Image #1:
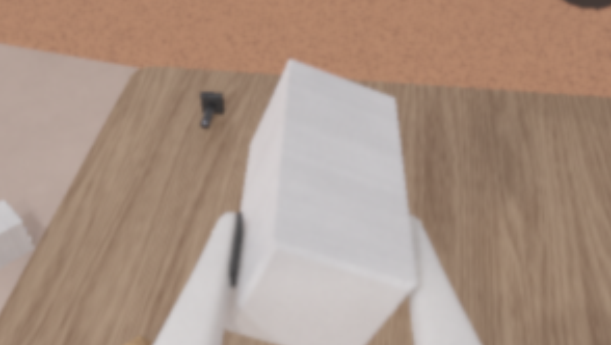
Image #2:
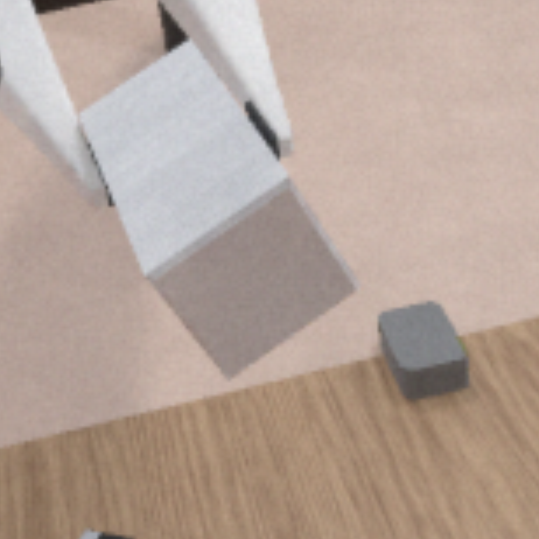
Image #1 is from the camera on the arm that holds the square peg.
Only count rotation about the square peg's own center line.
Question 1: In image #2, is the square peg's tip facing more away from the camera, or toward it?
toward
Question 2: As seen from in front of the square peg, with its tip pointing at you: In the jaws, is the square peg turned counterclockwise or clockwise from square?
counterclockwise
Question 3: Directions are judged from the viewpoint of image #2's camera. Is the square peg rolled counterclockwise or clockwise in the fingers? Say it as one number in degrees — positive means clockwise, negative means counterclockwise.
-23
